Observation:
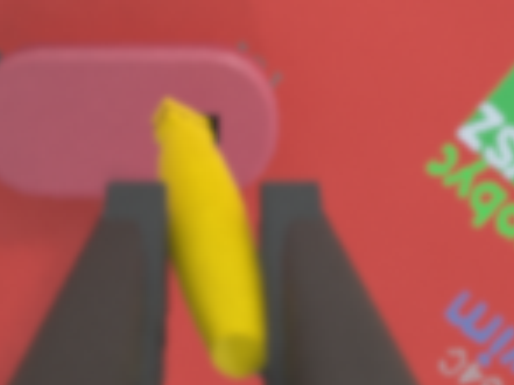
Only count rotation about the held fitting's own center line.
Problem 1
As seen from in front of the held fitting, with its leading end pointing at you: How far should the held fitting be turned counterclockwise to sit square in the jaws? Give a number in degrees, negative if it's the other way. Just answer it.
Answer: -30.9
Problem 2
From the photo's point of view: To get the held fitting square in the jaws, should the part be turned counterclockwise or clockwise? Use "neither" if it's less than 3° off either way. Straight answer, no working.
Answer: counterclockwise
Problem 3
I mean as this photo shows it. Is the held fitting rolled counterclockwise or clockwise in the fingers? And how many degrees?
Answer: 30.9° clockwise
